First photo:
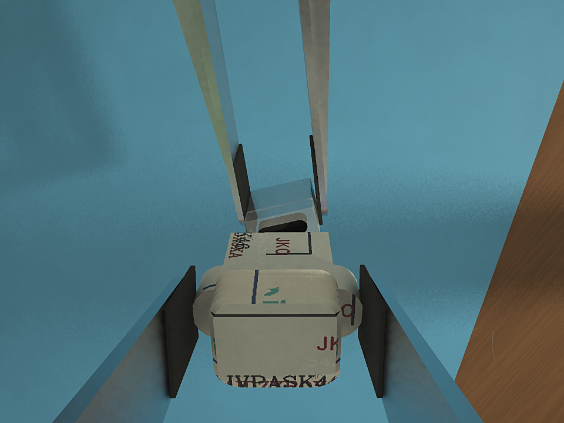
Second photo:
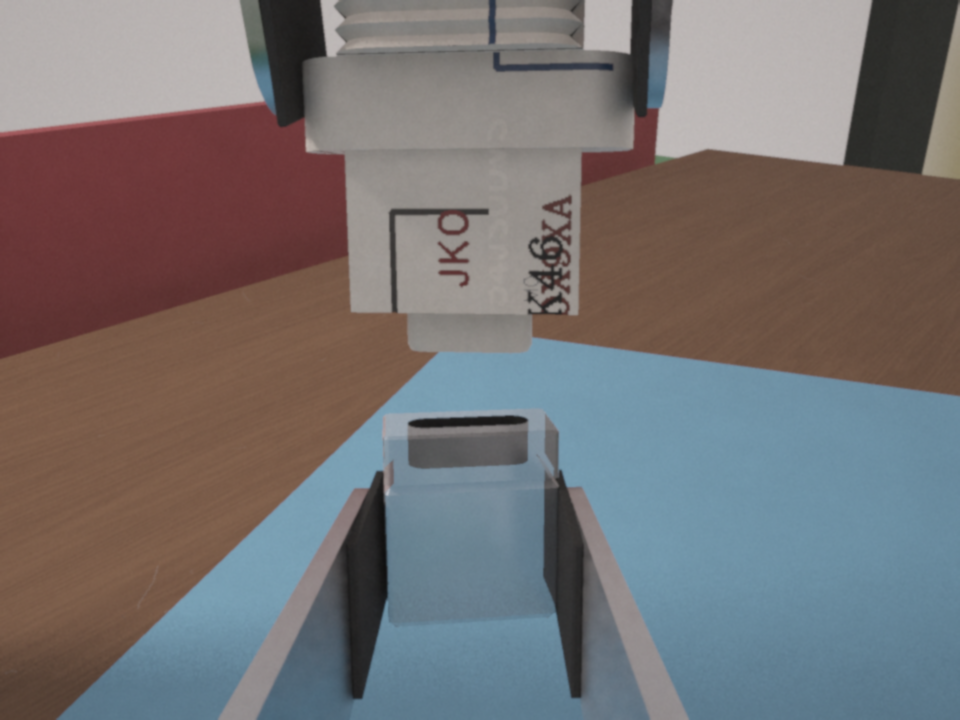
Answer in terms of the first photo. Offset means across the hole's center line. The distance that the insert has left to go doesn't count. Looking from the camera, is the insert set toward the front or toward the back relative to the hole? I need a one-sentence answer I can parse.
It is set toward the front.
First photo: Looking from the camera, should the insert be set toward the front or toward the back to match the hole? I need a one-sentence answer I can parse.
It should be set toward the back.
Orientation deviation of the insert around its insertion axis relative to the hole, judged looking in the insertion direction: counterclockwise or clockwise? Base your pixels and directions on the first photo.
clockwise
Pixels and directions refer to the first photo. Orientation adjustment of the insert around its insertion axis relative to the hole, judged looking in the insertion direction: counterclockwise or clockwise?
counterclockwise
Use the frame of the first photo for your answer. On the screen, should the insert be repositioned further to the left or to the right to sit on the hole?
It should be repositioned further to the right.
